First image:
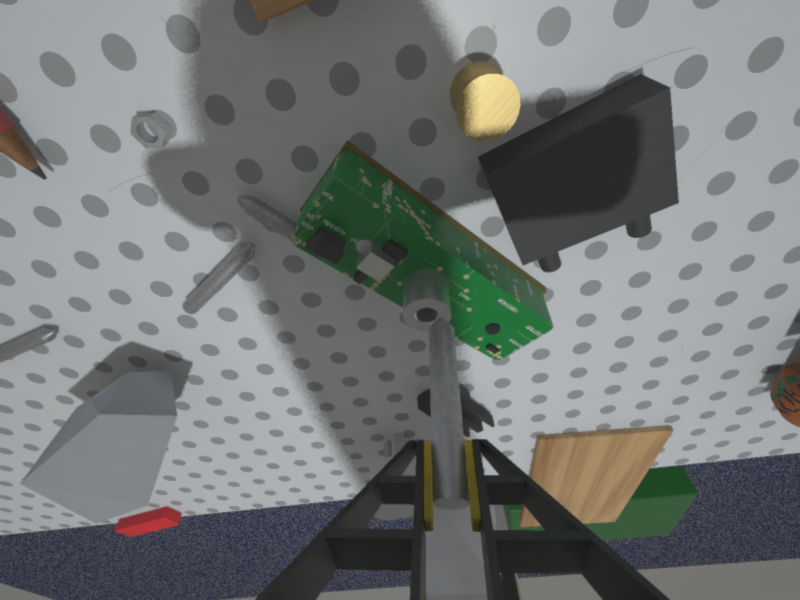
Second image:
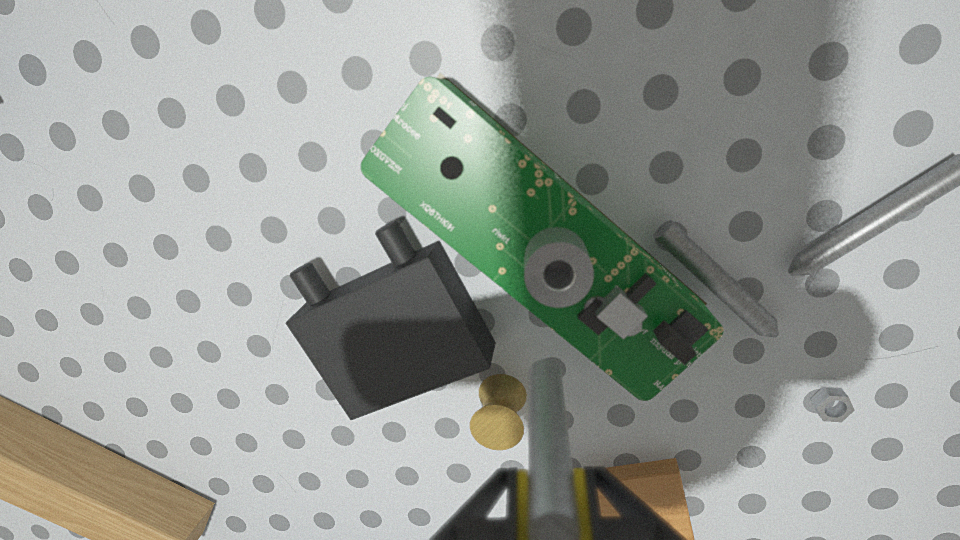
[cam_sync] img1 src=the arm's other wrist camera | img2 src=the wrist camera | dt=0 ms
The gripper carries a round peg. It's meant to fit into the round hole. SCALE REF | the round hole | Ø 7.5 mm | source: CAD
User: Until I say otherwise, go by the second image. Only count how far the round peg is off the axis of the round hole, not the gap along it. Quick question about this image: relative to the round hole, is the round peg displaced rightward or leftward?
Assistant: It's displaced leftward.
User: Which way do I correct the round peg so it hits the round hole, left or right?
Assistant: right
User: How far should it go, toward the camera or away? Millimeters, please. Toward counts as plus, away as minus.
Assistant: +15.4 mm
